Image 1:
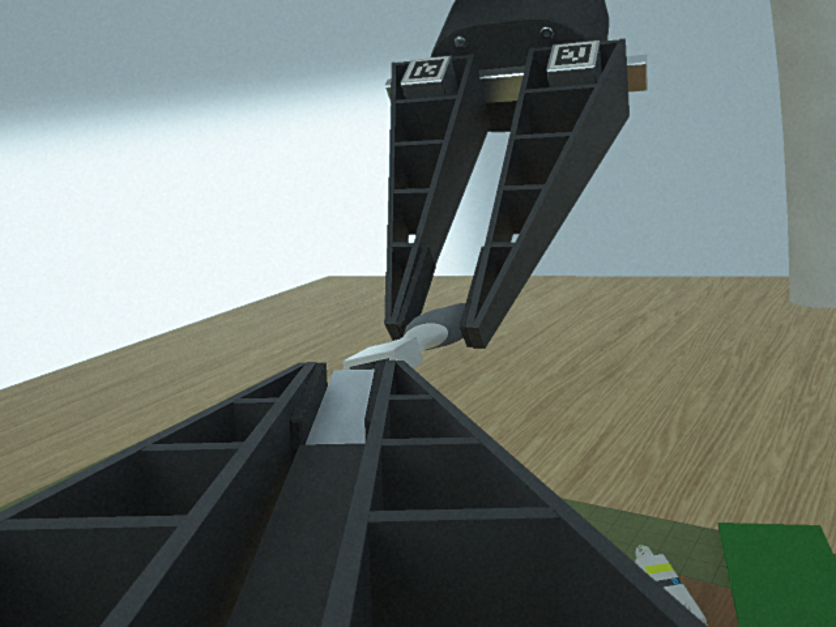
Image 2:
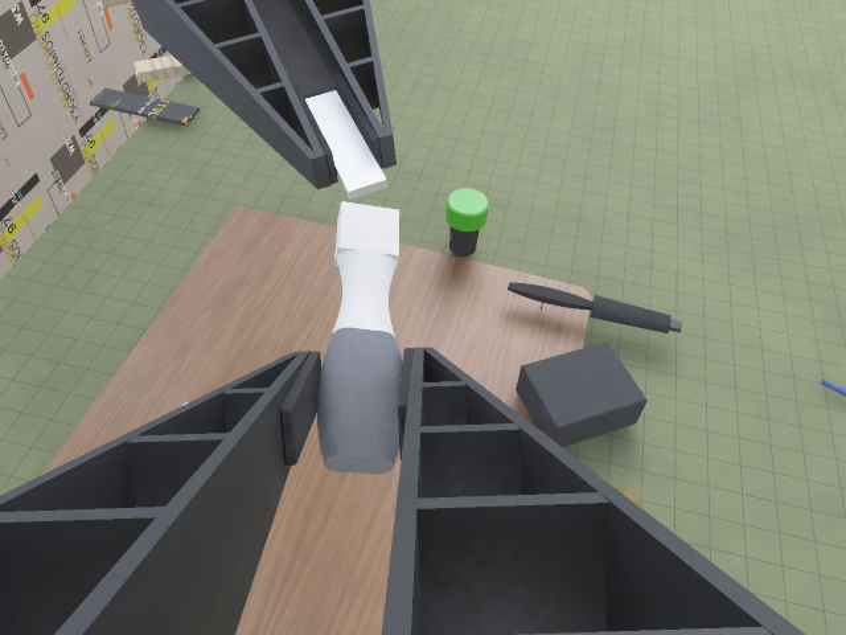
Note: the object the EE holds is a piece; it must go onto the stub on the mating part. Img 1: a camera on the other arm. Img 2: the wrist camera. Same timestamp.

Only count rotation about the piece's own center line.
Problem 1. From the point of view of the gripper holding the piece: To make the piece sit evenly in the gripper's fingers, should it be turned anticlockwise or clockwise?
Anticlockwise
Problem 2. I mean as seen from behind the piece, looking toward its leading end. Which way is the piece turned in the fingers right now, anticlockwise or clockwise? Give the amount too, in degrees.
Clockwise, 15 deg
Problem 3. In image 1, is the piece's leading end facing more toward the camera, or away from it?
Toward
